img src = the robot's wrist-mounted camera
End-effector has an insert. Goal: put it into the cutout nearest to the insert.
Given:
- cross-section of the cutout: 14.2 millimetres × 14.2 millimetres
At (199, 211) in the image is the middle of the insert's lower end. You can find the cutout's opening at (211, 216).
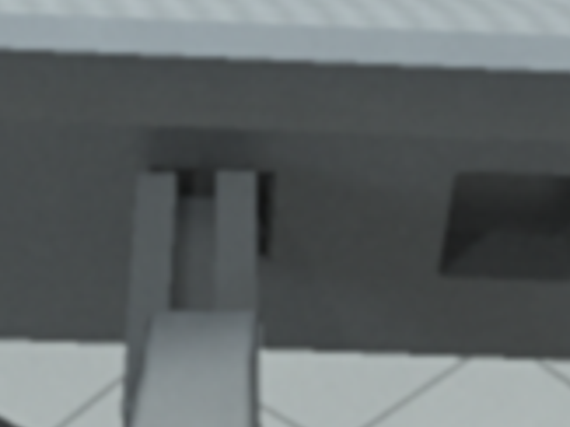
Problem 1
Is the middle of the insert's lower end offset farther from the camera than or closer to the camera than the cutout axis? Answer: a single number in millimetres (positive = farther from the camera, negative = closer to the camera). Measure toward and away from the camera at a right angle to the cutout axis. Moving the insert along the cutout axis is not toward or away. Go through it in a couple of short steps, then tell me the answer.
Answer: Tip at (199, 211), cutout at (211, 216)
Gap along the axis ≈ 2.2 mm
Pushed straight in, it lands at (200, 199)
Its miss has a component of 16.2 px closer to the camera
Scale that way ≈ 5.91 px/mm
Offset = 16.2 / 5.91 = 2.7 mm
Final answer: -2.7

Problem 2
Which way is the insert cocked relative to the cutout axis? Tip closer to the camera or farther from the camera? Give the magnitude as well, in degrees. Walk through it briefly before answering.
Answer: If it were straight, the insert would be seen about 43° from end-on
It's seen about 48° from end-on
Its tail end leans 48 - 43 = 5° farther from the camera, so its tip points closer to the camera
Final answer: 5 degrees closer

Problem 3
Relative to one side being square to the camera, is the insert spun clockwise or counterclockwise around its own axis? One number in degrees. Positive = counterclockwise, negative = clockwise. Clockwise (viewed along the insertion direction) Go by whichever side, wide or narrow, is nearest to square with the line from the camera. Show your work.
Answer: Across its tip, its midline runs from (142, 212) to (255, 210)
Square to the camera, that would run from (142, 210) to (255, 212)
So it's rolled about 4° counterclockwise
Final answer: 4

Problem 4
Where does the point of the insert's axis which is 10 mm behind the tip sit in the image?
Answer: (197, 274)

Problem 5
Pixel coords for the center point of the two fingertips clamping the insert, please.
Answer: (208, 372)

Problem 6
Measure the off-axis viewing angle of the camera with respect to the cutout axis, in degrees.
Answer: 43

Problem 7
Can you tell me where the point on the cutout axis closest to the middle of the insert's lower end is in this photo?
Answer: (210, 228)
